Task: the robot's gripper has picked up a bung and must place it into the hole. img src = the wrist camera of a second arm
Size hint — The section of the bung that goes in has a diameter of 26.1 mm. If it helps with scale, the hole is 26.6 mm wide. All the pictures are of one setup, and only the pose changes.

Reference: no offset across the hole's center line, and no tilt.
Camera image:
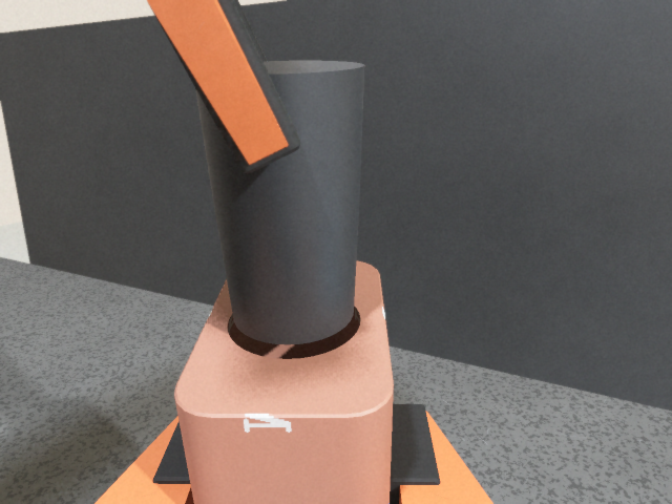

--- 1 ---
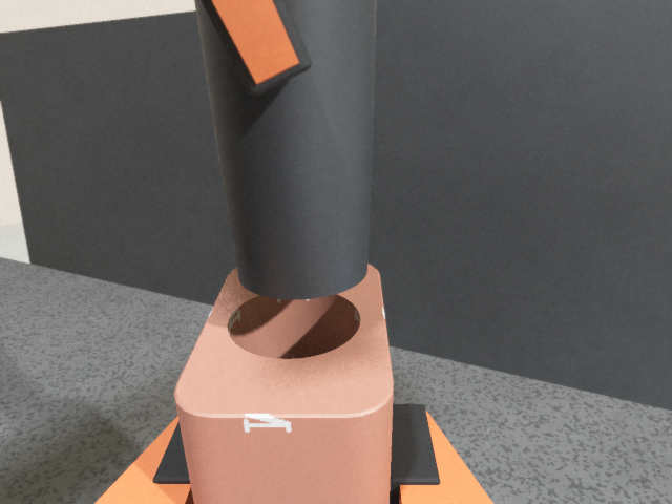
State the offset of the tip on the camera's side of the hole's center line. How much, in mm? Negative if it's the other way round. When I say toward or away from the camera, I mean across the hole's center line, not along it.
3
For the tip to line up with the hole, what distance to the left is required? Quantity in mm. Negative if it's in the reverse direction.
2
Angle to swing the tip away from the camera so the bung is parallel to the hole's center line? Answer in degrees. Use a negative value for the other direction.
2.5
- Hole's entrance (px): x=294, y=319
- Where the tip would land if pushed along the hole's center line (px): x=306, y=326

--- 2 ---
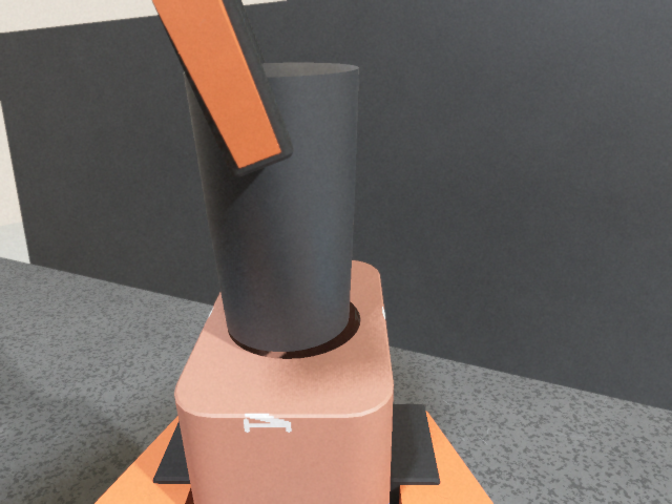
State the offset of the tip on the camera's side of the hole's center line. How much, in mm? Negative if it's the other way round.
2
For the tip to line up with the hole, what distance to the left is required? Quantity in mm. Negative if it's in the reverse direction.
-1
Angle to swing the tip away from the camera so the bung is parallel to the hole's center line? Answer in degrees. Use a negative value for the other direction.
0.0
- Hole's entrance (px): x=294, y=319
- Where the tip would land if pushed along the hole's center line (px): x=288, y=324

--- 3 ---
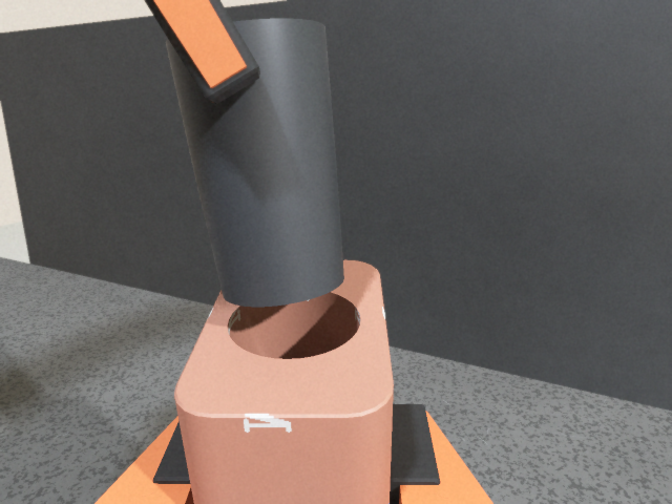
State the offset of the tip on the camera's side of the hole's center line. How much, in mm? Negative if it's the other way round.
-1
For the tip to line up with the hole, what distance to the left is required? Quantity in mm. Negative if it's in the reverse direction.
-2
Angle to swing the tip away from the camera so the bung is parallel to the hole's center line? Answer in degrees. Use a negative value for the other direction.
10.6
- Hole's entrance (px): x=294, y=319
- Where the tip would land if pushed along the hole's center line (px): x=286, y=317

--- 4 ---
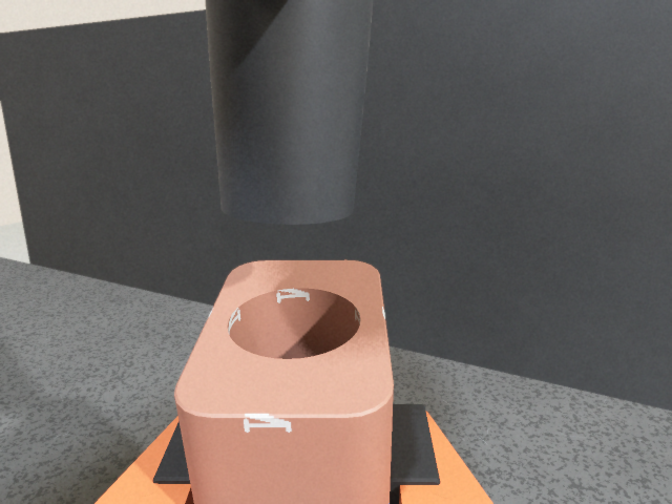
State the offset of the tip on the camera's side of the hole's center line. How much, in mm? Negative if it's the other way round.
0
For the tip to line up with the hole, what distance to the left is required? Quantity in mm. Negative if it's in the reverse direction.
0
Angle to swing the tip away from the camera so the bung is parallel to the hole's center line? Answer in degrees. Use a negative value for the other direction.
5.9
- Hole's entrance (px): x=294, y=319
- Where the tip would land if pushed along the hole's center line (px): x=294, y=319

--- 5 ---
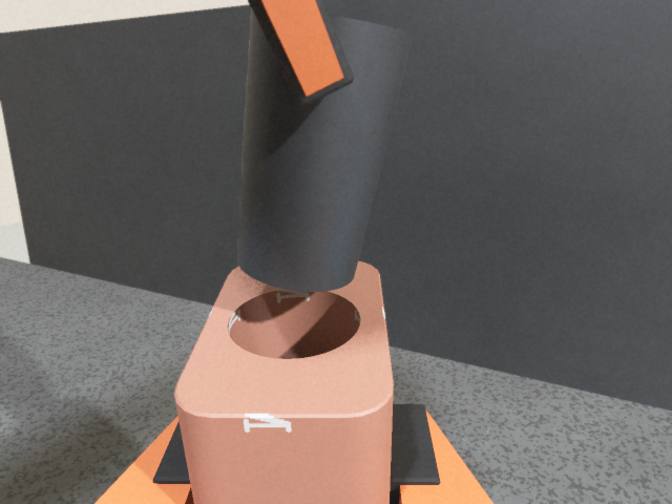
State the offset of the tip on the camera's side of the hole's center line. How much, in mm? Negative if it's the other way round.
-5
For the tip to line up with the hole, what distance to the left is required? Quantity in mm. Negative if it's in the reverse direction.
1
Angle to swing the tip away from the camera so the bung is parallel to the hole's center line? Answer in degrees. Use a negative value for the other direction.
1.4
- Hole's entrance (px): x=294, y=319
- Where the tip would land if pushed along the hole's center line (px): x=298, y=306
